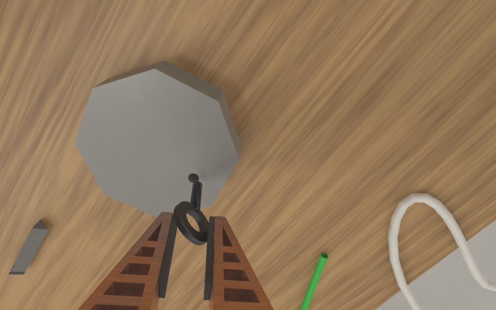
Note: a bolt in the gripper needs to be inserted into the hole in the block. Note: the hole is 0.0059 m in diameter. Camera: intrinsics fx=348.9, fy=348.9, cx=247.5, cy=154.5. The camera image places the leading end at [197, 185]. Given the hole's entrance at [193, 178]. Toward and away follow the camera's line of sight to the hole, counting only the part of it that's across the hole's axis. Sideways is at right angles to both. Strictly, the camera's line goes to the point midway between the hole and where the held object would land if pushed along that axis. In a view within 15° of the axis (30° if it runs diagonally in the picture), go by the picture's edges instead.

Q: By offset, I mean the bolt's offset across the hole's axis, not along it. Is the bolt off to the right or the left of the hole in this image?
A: The right
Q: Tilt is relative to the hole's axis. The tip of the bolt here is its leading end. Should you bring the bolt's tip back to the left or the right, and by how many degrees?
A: The right, 6.2°
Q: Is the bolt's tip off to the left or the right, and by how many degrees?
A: The left, 6.2°
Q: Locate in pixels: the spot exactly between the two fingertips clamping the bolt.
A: [193, 222]
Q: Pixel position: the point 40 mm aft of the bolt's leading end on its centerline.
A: [191, 237]
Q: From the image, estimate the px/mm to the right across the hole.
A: 1.9
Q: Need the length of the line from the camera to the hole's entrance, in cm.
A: 18.7 cm
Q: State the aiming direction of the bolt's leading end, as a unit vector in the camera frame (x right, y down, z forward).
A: [-0.06, -0.46, 0.88]
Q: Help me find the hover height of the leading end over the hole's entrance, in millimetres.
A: 6 mm
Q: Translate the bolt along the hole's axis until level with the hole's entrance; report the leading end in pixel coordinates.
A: [199, 178]
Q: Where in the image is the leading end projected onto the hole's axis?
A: [191, 184]
